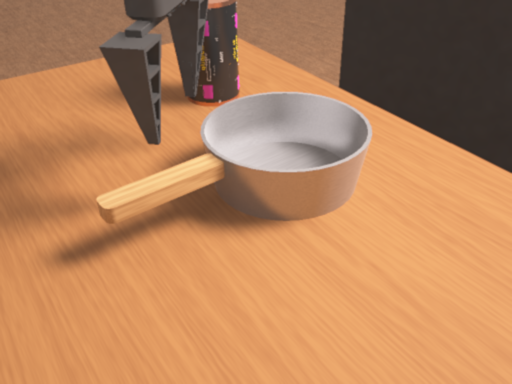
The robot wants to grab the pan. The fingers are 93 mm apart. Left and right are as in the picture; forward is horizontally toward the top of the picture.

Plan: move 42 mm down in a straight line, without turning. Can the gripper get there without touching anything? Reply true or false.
true
